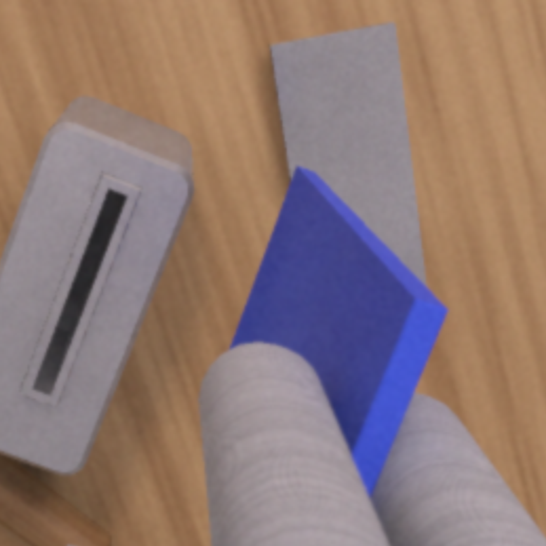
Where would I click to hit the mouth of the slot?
(78, 294)
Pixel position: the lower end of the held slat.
(265, 275)
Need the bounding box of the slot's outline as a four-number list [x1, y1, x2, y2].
[31, 187, 128, 396]
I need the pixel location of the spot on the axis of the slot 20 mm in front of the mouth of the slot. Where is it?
(68, 328)
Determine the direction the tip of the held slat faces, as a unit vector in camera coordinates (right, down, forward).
[-0.01, -0.30, 0.95]
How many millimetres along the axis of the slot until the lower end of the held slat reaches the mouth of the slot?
Can't tell exactly from nearly end-on: about 0 to 6 mm. A look from the side would help.
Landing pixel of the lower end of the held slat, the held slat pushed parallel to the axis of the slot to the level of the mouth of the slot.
(264, 270)
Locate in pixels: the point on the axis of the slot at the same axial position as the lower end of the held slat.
(77, 299)
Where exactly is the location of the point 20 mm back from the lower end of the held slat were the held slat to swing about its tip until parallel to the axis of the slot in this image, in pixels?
(274, 307)
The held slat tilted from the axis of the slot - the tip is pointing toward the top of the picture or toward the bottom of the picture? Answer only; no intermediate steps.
down
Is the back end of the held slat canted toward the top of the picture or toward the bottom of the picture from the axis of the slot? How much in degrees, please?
2 degrees up
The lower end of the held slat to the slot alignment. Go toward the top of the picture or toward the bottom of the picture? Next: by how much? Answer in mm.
3.9 mm down
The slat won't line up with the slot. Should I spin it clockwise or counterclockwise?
Spin it 3° clockwise.
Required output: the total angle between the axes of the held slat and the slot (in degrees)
2
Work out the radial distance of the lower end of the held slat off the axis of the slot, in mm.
29.8
